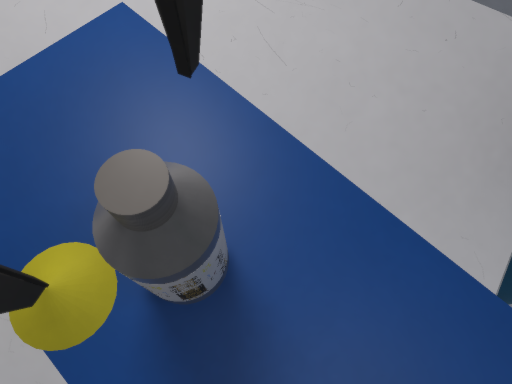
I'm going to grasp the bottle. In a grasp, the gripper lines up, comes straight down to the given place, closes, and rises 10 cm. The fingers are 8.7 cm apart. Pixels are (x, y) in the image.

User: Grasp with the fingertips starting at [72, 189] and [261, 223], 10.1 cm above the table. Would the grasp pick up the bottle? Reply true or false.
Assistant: true
